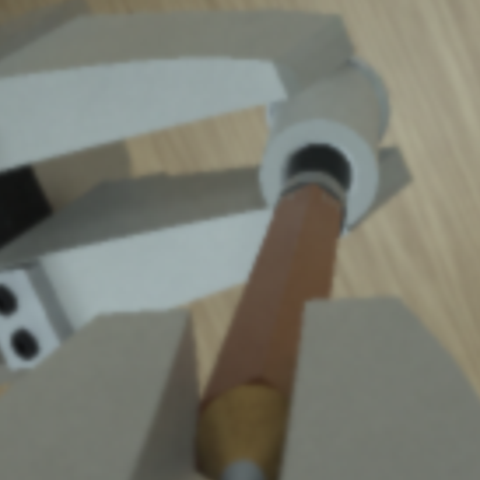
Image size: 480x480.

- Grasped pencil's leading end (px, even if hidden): (312, 204)
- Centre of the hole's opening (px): (318, 176)
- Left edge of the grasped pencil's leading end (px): (287, 200)
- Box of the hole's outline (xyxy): [285, 144, 352, 209]
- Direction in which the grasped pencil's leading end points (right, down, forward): [-0.01, -0.01, 1.00]
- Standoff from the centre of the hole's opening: 20.6 mm
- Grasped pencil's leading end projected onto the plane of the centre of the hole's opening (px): (319, 155)
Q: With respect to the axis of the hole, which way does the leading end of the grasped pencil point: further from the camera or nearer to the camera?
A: Further
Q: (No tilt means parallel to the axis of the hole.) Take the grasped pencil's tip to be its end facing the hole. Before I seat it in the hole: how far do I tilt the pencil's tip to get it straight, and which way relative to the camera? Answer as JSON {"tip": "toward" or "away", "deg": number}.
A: {"tip": "toward", "deg": 9}
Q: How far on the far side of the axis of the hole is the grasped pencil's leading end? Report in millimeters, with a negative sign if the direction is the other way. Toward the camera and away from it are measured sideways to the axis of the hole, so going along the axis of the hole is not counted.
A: -2.8
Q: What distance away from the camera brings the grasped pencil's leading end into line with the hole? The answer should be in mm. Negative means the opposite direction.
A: 2.8
